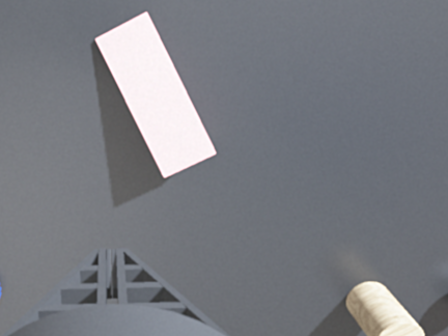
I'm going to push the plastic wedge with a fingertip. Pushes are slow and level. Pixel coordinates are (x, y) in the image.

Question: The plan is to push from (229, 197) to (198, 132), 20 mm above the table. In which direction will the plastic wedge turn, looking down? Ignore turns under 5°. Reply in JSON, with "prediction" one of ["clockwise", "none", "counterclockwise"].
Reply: {"prediction": "counterclockwise"}
